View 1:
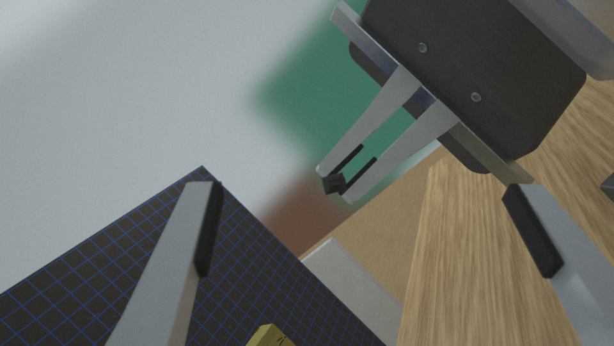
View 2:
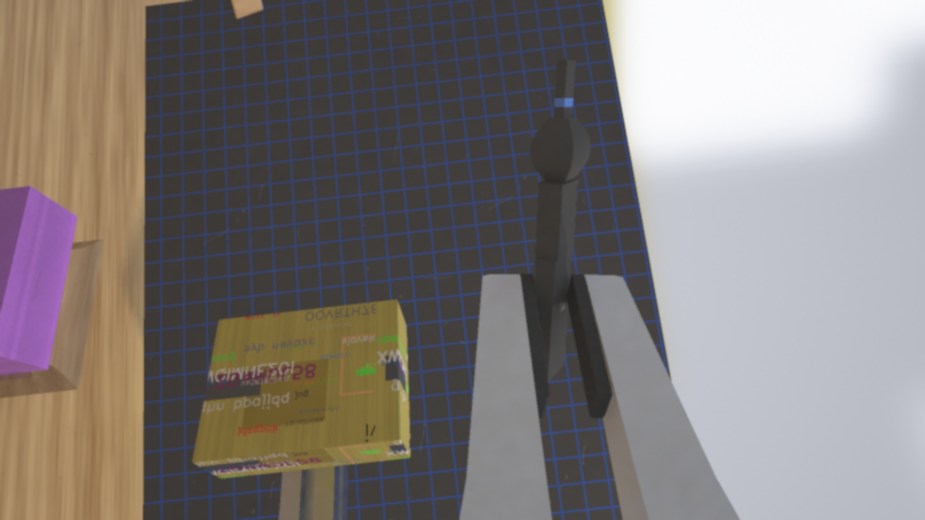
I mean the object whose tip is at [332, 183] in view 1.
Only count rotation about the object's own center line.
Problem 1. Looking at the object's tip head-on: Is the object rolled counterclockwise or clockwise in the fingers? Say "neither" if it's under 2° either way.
clockwise
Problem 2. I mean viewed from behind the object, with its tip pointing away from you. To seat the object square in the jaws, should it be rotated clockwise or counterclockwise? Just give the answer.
clockwise
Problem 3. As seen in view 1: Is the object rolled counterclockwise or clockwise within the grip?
clockwise
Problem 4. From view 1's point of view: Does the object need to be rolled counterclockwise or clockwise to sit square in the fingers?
counterclockwise
